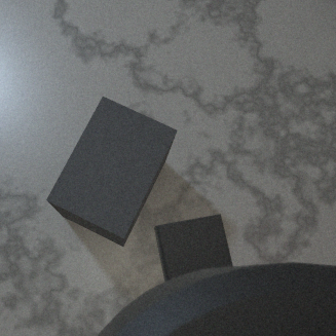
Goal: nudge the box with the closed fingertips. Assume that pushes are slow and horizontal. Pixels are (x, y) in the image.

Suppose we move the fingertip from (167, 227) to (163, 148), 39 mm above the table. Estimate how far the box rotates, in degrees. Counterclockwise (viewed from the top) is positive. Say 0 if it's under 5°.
15
